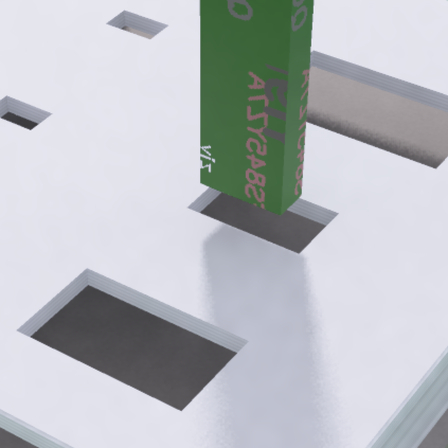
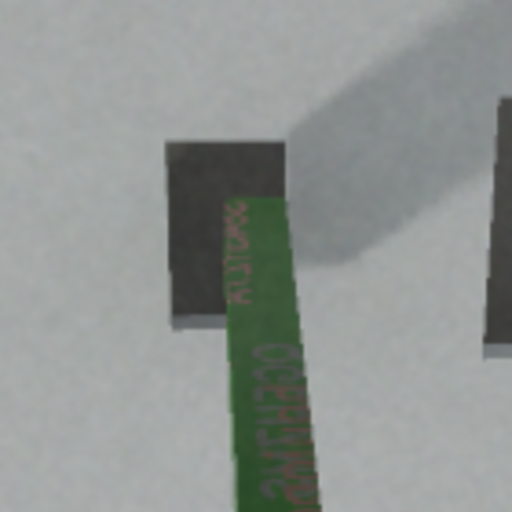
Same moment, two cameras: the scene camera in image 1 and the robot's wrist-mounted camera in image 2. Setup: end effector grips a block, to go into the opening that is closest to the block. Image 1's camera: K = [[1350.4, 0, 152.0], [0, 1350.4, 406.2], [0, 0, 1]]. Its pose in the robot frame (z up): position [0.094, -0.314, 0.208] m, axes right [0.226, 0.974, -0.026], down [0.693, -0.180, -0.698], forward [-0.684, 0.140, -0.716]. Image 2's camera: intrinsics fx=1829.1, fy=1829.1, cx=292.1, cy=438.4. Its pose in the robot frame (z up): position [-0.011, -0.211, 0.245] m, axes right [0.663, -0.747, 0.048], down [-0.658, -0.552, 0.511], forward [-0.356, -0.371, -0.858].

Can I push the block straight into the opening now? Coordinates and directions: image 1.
Yes. It's lined up and straight, so guide it straight in.
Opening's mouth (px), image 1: [262, 210]
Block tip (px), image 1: [250, 192]
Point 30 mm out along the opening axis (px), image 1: [269, 36]
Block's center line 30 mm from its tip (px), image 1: [255, 12]
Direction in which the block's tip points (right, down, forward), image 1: [0.03, 0.70, 0.72]
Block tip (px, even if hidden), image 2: [255, 264]
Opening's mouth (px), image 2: [227, 237]
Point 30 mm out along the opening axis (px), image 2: [233, 385]
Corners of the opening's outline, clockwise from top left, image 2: [164, 141], [287, 139], [286, 328], [171, 330]
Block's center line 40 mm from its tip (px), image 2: [271, 484]
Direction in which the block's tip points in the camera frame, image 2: [-0.05, -0.51, 0.86]
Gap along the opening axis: 4.7 mm
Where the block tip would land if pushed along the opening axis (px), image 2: [253, 243]
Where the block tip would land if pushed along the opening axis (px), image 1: [249, 217]
